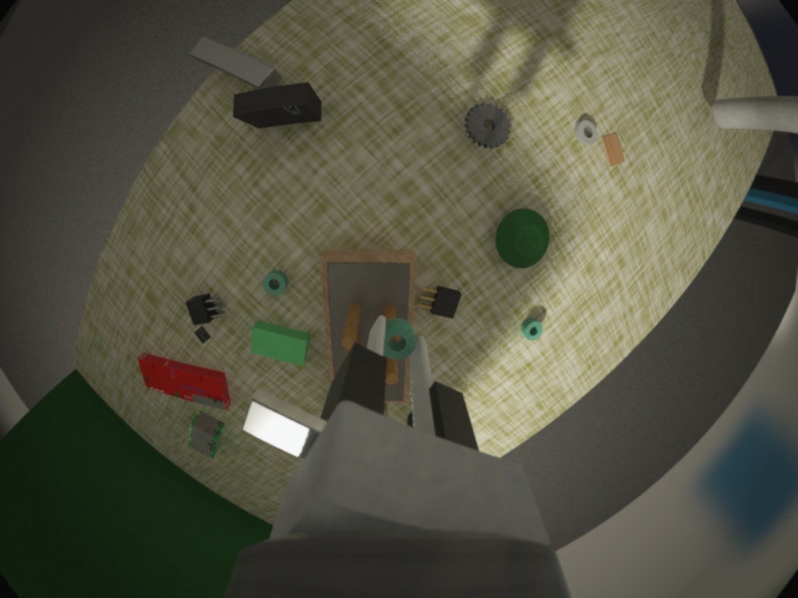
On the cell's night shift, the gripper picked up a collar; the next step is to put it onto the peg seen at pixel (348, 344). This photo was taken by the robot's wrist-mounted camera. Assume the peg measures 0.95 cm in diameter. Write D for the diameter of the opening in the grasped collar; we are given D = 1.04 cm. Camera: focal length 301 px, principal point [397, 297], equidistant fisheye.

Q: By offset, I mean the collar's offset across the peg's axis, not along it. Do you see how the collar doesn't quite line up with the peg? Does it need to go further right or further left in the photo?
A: It needs to go further left.
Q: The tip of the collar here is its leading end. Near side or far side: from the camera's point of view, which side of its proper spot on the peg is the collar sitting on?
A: Near side
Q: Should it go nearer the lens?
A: No
